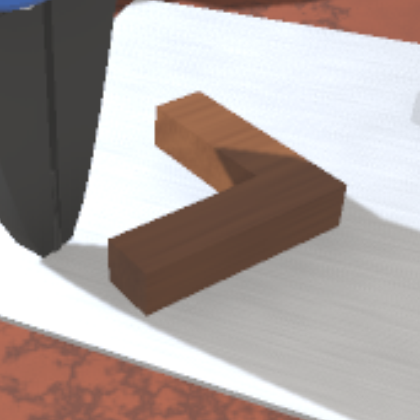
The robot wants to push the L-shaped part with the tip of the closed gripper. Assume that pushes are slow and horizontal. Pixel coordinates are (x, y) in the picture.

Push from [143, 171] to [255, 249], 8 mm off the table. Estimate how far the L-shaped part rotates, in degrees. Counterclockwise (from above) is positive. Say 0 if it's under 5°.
15
